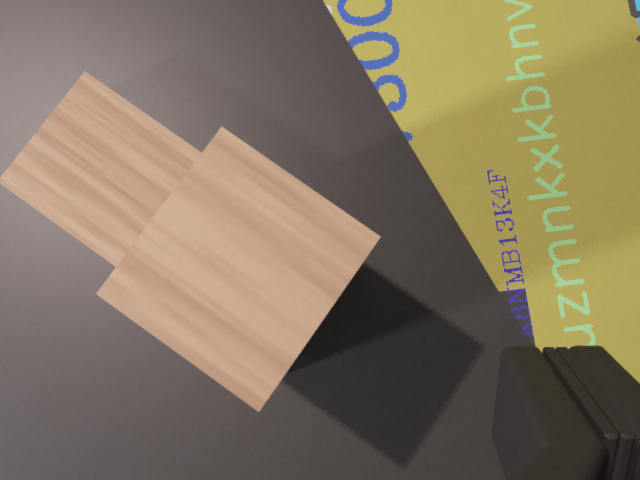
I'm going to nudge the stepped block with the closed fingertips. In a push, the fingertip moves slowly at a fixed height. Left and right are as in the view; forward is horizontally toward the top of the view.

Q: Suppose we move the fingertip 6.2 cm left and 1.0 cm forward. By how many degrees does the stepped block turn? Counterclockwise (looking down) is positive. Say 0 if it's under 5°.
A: -19
